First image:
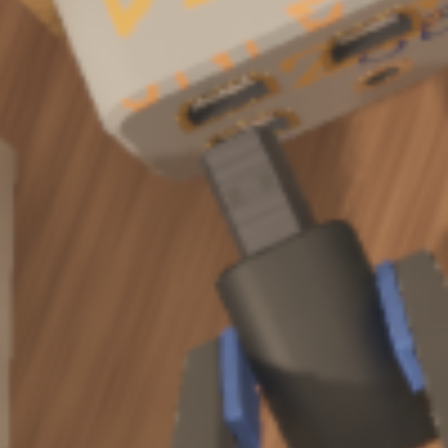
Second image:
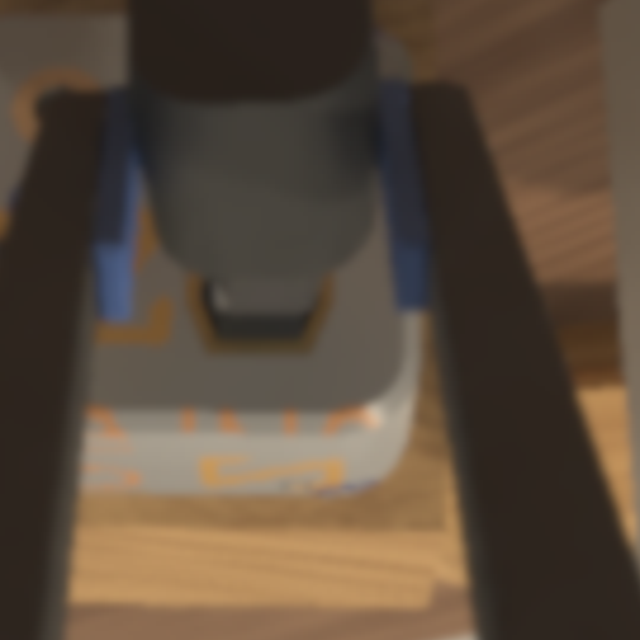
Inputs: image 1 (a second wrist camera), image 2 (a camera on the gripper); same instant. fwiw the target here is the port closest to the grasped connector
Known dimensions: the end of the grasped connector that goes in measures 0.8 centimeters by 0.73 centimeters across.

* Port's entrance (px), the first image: (225,100)
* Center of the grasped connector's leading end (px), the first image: (235,144)
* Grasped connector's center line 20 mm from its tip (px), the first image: (315,324)
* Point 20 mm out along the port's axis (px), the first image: (299,282)
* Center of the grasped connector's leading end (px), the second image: (270,267)
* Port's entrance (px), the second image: (259,290)
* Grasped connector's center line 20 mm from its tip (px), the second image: (258,136)
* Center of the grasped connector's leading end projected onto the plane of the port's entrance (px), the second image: (270,291)
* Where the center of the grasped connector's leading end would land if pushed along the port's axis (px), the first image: (218,103)
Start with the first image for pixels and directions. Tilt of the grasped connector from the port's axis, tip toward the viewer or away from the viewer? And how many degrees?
1° toward
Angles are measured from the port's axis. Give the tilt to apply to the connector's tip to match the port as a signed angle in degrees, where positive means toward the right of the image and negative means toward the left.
+2°
